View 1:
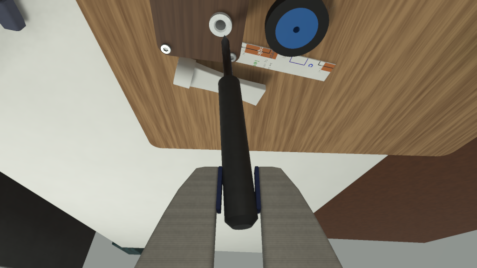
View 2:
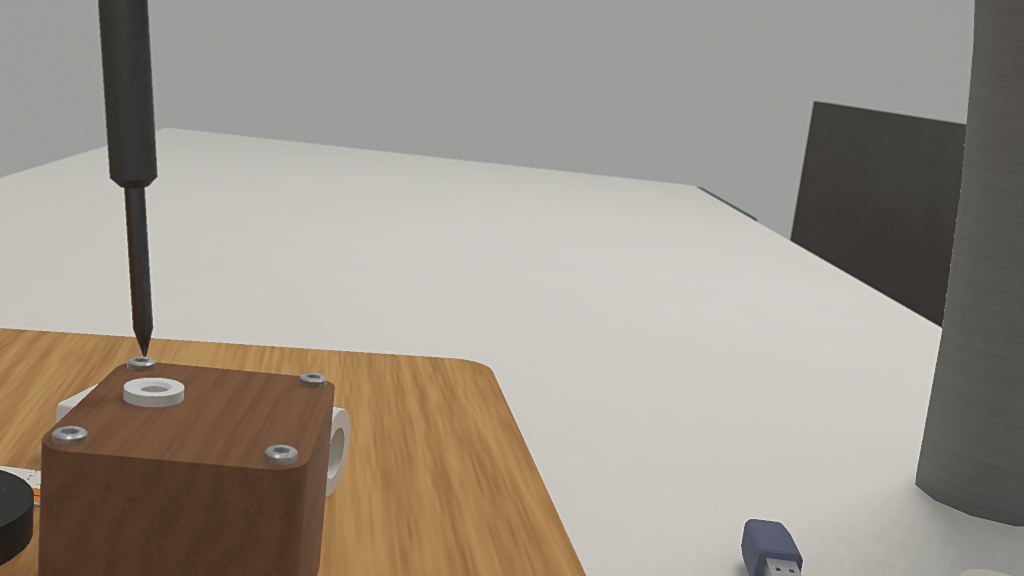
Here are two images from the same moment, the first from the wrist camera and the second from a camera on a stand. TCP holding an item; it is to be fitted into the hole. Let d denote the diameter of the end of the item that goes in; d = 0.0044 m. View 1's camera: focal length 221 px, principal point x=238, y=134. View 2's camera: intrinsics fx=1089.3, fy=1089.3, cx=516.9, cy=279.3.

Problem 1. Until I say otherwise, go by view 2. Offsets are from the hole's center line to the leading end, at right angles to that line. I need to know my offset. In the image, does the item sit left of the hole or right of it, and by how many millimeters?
Left of it, 2.3 mm
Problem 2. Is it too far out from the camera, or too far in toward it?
Too far out from the camera, 2.5 mm.
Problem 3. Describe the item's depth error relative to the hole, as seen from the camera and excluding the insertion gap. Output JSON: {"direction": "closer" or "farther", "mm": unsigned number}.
{"direction": "farther", "mm": 2.5}
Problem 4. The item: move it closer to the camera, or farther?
Closer
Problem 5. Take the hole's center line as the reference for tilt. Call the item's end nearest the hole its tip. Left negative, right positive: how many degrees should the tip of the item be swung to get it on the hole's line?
-6°
